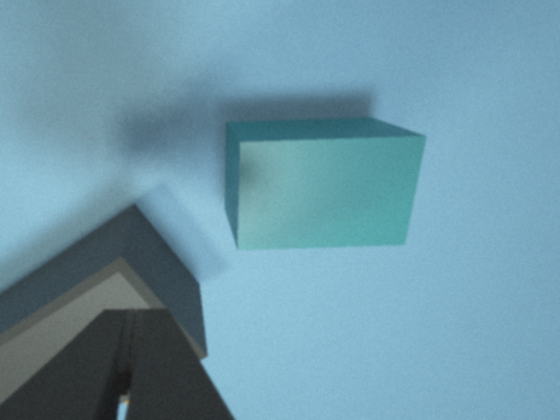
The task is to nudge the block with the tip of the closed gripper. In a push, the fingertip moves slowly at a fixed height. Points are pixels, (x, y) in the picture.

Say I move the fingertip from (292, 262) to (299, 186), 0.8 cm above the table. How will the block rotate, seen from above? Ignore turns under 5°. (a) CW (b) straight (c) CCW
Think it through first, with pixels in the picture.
In the picture, it goes mostly up.
The center of mass is at (308, 179). Projected to the push's height, it's at (300, 170).
The push's line passes through the center of mass.
Pushing up, through the center of mass, slides it with almost no turn.
Answer: b
